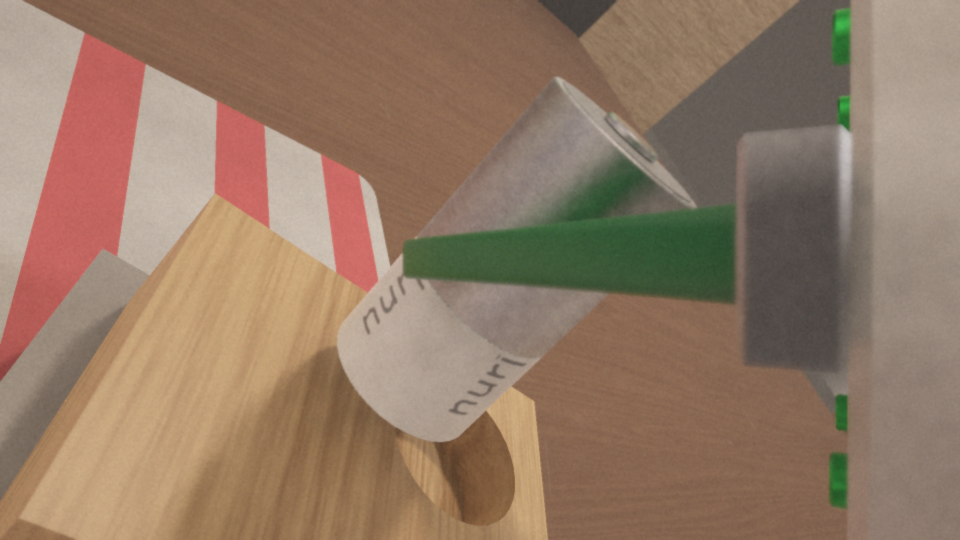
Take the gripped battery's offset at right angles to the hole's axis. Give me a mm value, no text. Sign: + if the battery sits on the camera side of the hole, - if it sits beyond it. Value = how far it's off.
11.7
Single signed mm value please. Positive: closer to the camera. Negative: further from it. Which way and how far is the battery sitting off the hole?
11.7
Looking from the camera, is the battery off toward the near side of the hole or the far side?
Near side
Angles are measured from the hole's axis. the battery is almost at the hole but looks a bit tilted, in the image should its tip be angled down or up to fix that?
its tip should be angled up.
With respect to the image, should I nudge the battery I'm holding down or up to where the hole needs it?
down
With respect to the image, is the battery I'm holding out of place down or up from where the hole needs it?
up
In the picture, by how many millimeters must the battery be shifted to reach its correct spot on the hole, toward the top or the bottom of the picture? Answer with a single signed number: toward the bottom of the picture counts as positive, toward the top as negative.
+15.0 mm
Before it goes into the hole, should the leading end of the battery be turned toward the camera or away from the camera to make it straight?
away
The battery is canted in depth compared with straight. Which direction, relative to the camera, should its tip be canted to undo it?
Away from the camera
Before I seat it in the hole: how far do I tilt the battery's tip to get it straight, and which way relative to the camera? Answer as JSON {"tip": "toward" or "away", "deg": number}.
{"tip": "away", "deg": 4}
